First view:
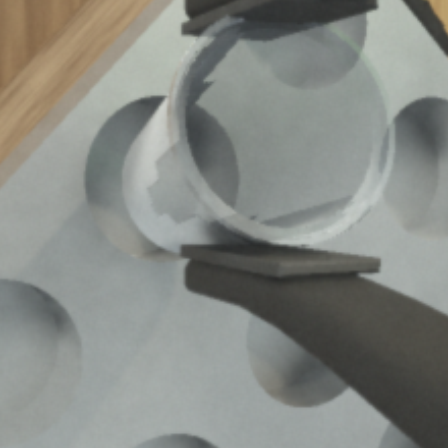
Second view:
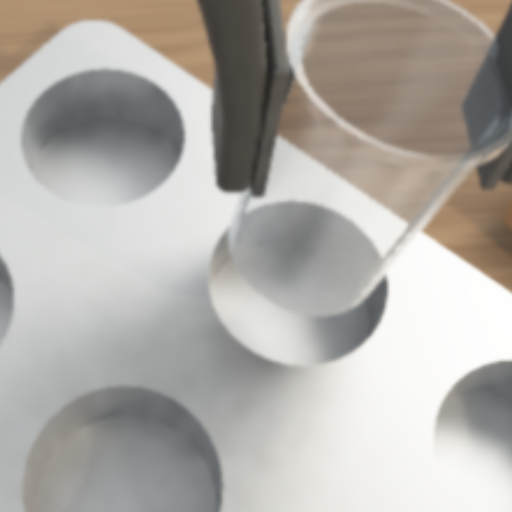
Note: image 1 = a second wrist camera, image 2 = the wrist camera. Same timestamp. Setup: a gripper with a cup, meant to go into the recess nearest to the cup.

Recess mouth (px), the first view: (164, 178)
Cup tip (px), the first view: (192, 183)
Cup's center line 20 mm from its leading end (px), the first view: (228, 160)
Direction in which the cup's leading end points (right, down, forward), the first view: [-0.11, 0.20, 0.97]
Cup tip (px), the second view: (303, 248)
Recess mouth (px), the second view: (298, 279)
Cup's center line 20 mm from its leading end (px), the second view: (343, 177)
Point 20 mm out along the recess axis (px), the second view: (314, 228)
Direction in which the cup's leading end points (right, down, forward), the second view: [-0.18, 0.60, 0.78]
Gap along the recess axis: 13 mm
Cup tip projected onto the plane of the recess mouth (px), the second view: (293, 279)
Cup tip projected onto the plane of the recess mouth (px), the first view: (164, 183)
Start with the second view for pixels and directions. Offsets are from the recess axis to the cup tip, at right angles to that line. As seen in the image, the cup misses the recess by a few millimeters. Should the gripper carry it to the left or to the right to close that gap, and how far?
To the right, 1 mm
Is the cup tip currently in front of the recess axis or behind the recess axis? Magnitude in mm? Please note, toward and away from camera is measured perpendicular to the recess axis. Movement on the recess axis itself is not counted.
0 mm
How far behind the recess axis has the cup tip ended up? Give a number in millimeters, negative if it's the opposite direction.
0
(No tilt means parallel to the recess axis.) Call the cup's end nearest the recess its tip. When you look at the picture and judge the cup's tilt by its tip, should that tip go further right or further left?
The tip should go further right.
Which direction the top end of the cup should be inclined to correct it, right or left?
It should be inclined to the left.
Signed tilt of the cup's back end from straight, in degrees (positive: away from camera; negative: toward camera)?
+10.4°
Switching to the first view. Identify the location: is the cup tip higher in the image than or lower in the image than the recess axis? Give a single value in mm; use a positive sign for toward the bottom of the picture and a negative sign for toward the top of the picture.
+1
